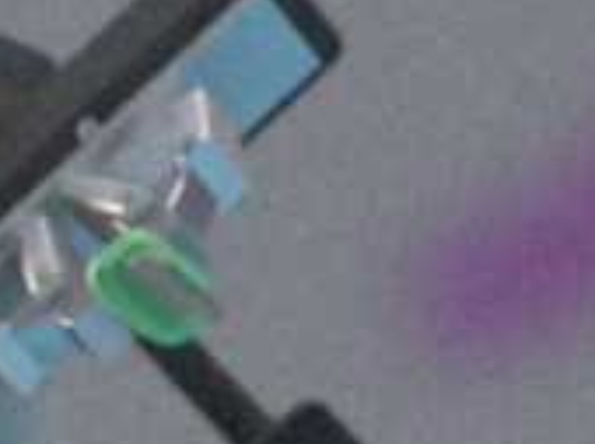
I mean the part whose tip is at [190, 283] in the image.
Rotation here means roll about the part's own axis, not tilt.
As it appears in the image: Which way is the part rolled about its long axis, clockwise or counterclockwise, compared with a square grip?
Counterclockwise

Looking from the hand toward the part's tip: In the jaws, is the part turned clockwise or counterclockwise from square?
Clockwise

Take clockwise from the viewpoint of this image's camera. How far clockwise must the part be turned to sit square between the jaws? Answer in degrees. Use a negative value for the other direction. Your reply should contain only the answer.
4

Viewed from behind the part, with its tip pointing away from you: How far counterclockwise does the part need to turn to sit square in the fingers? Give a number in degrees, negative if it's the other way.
4
